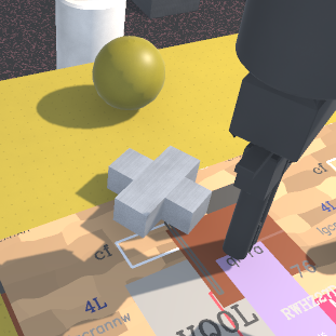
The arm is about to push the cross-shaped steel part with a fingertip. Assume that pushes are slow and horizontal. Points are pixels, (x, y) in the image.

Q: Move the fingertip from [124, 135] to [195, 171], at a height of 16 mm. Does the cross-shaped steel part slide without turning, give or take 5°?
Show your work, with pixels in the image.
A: In the image, it goes mostly right.
The center of mass is at [157, 189].
The push's line passes above the center of mass.
Pushing right, above the center of mass, turns it clockwise.
Answer: No
